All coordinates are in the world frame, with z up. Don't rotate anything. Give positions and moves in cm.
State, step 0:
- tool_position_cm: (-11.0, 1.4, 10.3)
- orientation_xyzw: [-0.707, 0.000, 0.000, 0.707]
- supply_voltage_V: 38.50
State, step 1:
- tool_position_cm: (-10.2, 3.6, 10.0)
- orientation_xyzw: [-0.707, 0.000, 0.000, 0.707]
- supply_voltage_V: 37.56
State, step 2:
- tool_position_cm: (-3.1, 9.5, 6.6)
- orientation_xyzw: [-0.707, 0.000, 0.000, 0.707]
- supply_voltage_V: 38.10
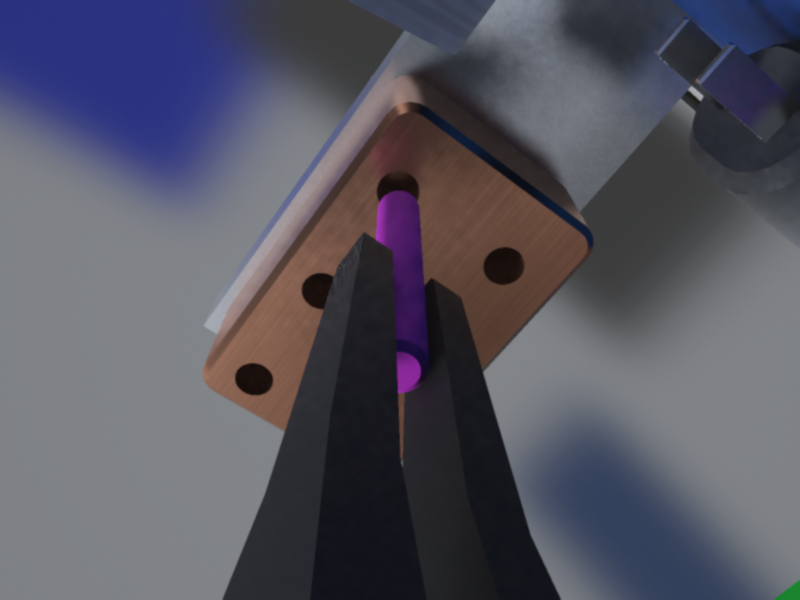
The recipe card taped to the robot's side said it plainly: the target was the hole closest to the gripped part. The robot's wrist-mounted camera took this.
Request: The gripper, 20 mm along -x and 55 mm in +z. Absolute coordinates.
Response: (-5.1, 9.5, 12.1)

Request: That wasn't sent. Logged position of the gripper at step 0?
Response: (-11.0, 1.4, 10.3)

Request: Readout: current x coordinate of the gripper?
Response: -3.1
